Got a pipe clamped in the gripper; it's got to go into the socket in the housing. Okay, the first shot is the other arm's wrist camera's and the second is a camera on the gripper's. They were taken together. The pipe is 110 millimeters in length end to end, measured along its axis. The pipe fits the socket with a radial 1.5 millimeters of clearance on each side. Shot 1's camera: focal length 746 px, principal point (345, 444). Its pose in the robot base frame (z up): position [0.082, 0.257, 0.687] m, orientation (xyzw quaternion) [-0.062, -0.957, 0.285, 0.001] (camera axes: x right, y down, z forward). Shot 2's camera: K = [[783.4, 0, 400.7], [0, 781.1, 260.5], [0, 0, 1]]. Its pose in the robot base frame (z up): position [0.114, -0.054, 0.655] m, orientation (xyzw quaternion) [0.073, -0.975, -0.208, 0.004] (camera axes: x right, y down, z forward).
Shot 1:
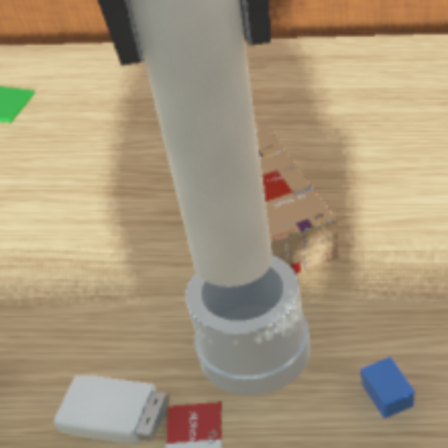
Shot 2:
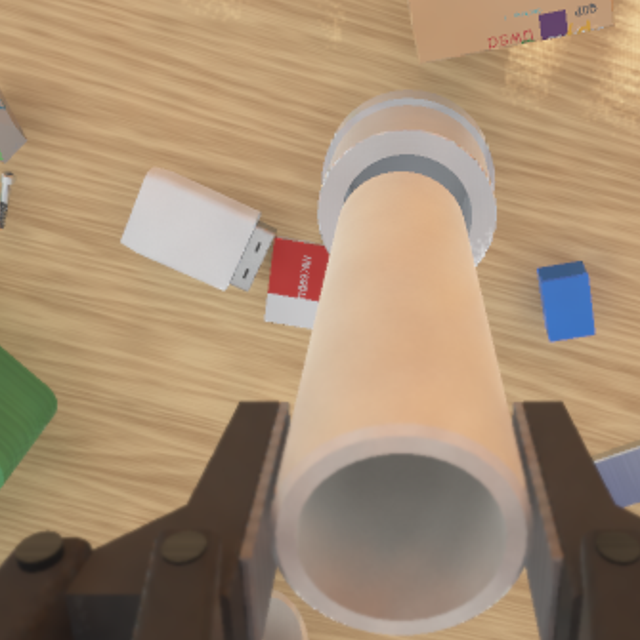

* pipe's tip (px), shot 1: (233, 259)
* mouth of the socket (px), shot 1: (242, 290)
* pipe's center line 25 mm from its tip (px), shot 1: (223, 209)
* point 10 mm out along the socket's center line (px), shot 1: (238, 272)
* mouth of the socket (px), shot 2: (406, 217)
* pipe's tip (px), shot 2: (401, 233)
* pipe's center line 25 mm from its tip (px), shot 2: (401, 271)
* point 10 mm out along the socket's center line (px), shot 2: (406, 230)
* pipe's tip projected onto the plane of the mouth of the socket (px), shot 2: (402, 211)
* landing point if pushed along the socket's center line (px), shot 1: (238, 287)
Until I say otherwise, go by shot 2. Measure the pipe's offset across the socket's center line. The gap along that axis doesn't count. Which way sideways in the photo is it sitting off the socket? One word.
left
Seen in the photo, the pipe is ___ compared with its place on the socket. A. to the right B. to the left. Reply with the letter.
B
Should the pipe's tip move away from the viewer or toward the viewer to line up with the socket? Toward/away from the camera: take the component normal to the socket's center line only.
away
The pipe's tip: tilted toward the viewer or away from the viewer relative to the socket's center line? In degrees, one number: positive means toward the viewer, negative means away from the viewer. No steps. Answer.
-2
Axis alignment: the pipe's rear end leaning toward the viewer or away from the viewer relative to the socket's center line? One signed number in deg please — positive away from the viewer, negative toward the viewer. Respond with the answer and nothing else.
-2
